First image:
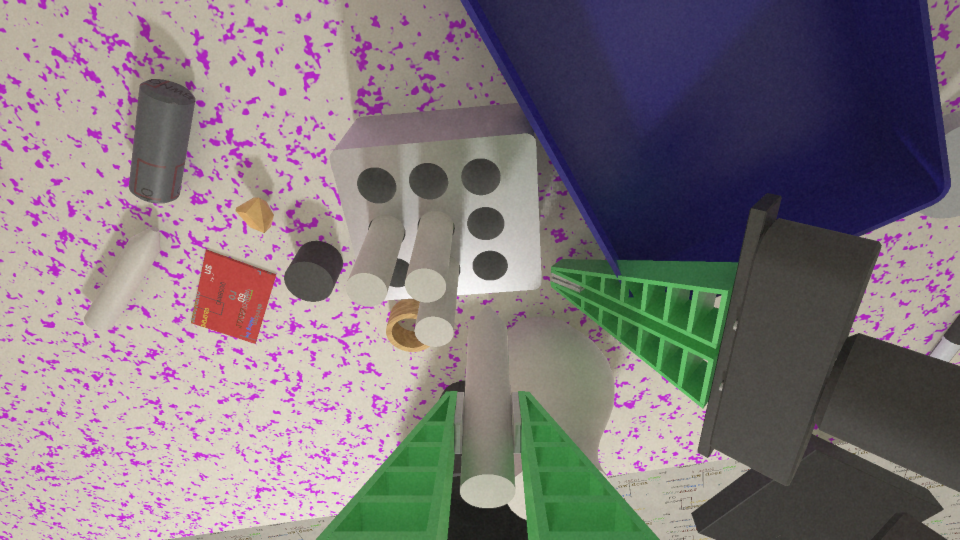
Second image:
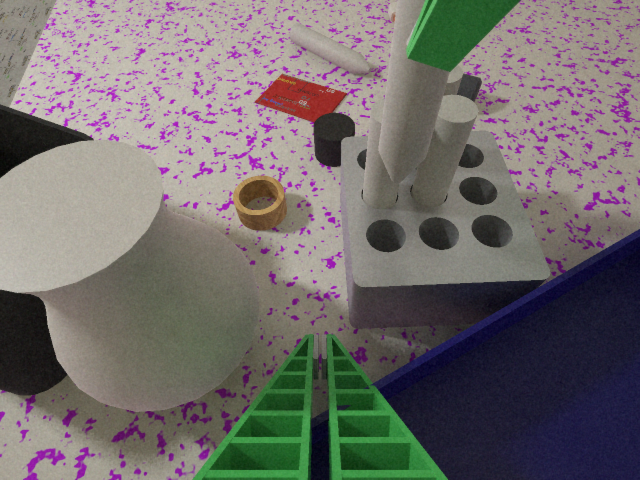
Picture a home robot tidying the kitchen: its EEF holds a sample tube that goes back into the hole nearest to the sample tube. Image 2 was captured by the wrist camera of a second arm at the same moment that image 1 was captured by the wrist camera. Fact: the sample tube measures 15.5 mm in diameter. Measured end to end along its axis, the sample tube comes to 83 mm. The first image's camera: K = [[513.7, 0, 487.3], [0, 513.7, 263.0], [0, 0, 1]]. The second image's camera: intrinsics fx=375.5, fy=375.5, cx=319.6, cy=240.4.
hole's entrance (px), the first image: (490, 265)
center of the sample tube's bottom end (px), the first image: (487, 309)
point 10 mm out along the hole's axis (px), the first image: (490, 277)
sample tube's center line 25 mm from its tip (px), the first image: (487, 350)
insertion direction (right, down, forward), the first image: [0.00, -0.53, 0.85]
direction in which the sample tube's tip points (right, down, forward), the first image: [0.00, -0.53, 0.85]
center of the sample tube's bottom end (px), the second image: (396, 179)
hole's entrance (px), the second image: (385, 235)
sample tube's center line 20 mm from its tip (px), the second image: (405, 134)
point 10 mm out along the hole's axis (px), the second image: (388, 221)
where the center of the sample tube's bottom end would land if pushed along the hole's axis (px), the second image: (385, 233)
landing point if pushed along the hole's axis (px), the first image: (487, 265)

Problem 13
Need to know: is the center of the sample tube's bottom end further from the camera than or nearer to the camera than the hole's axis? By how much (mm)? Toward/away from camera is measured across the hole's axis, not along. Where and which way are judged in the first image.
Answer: 0.0 mm

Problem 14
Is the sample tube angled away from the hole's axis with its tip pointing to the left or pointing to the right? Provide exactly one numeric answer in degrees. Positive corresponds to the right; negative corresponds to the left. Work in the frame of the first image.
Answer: 0
